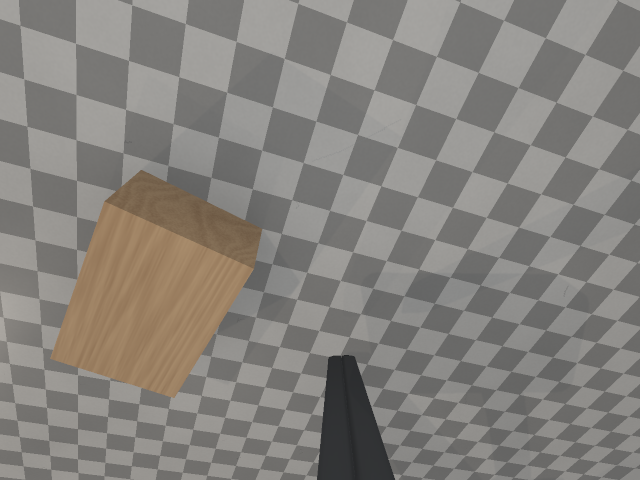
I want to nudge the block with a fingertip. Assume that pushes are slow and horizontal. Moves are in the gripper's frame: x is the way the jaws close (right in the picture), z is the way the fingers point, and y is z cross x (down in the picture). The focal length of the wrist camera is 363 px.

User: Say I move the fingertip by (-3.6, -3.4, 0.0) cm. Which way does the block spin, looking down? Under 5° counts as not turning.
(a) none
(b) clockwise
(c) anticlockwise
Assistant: c

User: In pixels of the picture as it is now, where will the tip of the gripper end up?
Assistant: (208, 279)

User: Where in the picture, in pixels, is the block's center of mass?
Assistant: (159, 292)

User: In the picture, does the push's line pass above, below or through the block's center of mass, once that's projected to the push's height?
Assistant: Above it
